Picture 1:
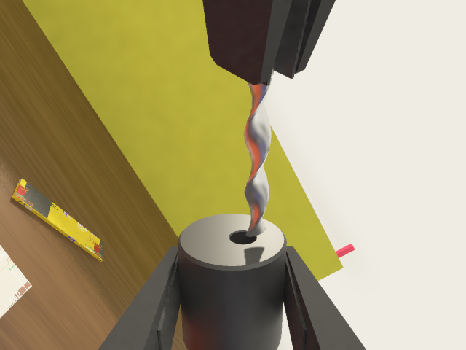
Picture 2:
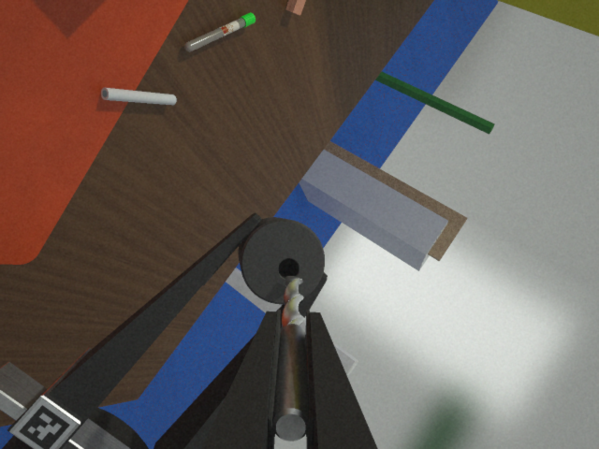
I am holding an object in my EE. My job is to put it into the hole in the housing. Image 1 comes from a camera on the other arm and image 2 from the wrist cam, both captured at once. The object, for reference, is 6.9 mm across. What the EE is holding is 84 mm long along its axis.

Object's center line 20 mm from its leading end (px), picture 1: (256, 174)
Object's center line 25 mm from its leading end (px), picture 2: (293, 304)
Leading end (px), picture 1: (255, 231)
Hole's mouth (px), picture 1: (242, 237)
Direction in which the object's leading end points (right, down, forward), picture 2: [0.00, -0.17, 0.99]
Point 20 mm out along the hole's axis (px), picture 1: (243, 175)
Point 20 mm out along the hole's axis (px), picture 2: (297, 277)

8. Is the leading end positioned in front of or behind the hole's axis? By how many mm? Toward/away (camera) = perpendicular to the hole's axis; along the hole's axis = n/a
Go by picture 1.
2 mm in front
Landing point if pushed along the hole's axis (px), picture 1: (255, 240)
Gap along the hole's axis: 3 mm
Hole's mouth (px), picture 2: (288, 269)
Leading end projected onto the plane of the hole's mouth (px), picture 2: (292, 278)

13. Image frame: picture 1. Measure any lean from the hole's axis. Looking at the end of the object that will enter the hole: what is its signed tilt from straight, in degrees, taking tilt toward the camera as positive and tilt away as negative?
-13°

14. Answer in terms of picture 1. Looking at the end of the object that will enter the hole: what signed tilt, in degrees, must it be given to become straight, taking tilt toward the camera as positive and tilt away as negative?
13°
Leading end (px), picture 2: (294, 280)
